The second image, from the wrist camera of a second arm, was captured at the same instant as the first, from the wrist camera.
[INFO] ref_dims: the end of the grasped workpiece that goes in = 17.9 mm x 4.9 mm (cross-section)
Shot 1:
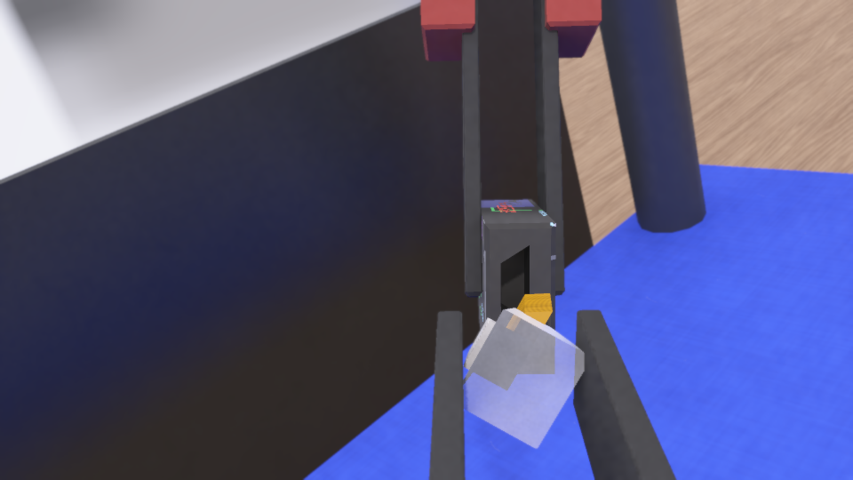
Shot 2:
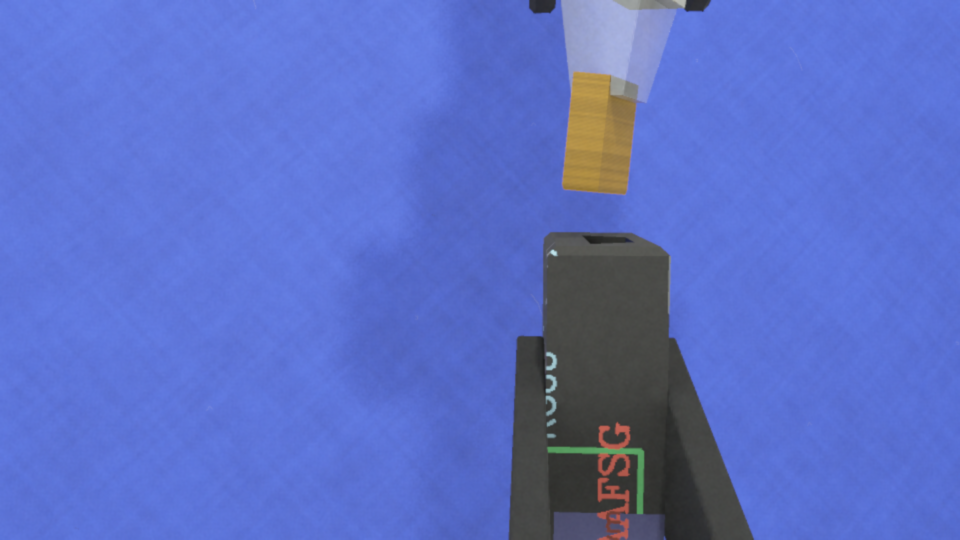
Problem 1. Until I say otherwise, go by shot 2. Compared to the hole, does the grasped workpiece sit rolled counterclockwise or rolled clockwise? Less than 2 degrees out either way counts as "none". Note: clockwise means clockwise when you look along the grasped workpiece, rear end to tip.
Clockwise
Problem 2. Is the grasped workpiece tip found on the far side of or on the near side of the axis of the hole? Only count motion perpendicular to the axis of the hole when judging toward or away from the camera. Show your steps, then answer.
Shot 2: tip at [599, 192], hole at [607, 239]
Shot 1: tip at [521, 320], hole at [515, 289]
Let g be the gap along the axis, d the offset away from shot 2's camera, and s the offset to the right in shot 2
s ≈ -1.5 mm
In shot 2 it looks 7.7 mm out along the axis: 1.0 g + 0.06 d = 7.7
In shot 1 it looks 7.3 mm out along the axis: 0.22 g + 0.89 d - 0.4 s = 7.3
Solving: g = 7.4 mm, d = 5.7 mm
So: Far side
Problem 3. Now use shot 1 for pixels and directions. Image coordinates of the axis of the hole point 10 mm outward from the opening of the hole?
[518, 298]
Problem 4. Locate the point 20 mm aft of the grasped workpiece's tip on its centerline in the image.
[521, 344]
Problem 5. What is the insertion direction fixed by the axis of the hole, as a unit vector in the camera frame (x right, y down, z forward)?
[0.04, -0.15, 0.99]
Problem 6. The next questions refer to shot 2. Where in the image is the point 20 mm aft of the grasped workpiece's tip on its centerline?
[612, 69]
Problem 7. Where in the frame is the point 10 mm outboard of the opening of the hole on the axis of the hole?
[608, 176]
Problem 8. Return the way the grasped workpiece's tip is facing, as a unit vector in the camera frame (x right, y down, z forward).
[-0.09, 0.99, 0.11]
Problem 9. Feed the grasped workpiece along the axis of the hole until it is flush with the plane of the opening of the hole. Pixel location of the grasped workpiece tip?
[598, 237]
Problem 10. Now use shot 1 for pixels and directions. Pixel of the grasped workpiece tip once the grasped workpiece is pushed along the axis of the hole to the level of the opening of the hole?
[519, 312]
